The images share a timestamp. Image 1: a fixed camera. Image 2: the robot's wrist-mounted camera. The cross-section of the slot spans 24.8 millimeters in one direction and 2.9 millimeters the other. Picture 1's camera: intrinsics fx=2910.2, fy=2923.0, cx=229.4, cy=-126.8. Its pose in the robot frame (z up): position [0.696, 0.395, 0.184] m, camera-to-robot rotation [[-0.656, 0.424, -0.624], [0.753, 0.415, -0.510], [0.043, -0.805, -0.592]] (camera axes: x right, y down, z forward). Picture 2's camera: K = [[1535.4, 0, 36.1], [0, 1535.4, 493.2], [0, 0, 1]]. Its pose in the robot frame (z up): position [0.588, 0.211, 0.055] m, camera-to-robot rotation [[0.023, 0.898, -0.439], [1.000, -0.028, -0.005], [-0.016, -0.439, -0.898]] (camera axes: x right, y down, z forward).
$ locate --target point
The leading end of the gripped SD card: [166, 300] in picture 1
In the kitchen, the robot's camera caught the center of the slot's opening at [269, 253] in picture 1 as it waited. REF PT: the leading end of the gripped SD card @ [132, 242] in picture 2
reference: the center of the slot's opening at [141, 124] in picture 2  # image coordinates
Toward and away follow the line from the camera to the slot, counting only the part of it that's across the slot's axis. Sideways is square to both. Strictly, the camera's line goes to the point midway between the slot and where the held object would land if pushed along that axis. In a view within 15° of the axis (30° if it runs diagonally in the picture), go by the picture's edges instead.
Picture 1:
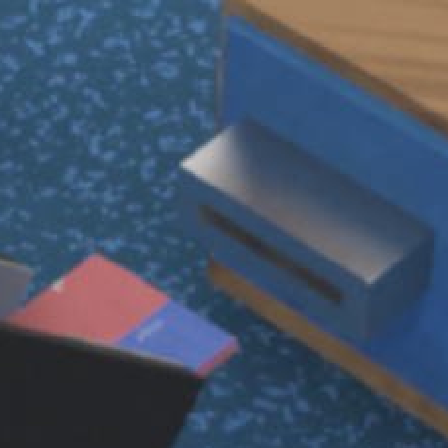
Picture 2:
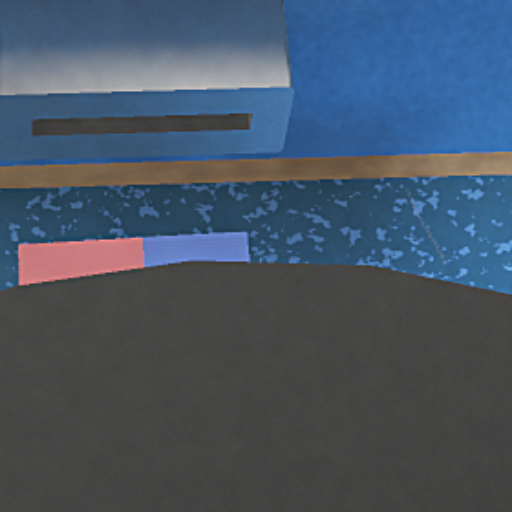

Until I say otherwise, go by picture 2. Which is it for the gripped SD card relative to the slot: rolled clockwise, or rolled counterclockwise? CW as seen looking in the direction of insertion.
Counterclockwise

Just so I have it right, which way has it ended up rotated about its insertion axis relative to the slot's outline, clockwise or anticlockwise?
Anticlockwise

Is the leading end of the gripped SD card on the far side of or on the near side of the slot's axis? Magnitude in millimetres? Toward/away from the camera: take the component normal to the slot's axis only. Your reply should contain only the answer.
Near side, 3 mm
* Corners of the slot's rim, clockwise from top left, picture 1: [200, 201], [342, 291], [341, 307], [199, 216]
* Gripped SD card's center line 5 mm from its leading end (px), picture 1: [139, 320]
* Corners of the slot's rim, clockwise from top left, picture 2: [31, 119], [252, 113], [249, 129], [32, 136]
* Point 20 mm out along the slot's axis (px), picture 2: [151, 272]
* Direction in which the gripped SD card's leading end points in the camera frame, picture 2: [-0.02, -0.90, 0.44]
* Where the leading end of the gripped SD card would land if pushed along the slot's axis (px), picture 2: [124, 106]
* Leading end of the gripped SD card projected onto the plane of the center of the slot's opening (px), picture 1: [258, 228]

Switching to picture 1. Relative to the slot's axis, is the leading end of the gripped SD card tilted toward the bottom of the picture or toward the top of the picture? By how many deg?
0.0°
